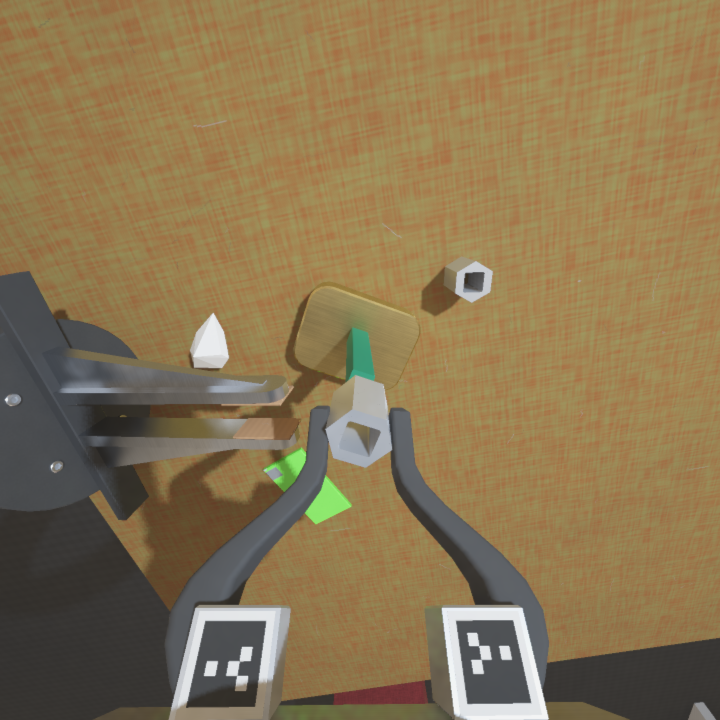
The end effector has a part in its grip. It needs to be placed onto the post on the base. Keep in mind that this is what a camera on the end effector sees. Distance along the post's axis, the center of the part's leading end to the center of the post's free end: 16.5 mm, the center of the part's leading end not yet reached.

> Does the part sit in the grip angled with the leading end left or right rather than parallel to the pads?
Right
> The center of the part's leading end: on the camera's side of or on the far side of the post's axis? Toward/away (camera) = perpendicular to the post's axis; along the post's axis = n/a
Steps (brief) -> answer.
Leading end at (360, 400), post at (360, 382)
Gap along the axis ≈ 16.5 mm
Pushed straight on, it lands at (359, 379)
Its miss has a component of 3.4 px towards the camera
Scale that way ≈ 2.26 px/mm
Offset = 3.4 / 2.26 = 1.5 mm
Answer: Camera's side
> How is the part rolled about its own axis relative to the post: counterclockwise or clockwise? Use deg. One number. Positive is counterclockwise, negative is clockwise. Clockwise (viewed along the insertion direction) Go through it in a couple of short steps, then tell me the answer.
Across its leading end, its midline runs from (335, 392) to (386, 408)
Matched to the post, that would run from (335, 392) to (386, 409)
So it's rolled about 1° counterclockwise
Answer: 1
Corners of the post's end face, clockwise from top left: (352, 369), (375, 376), (367, 396), (344, 389)
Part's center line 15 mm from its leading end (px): (359, 424)
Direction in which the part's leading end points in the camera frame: [0.02, -0.37, 0.93]
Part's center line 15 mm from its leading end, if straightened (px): (362, 425)
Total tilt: 3°
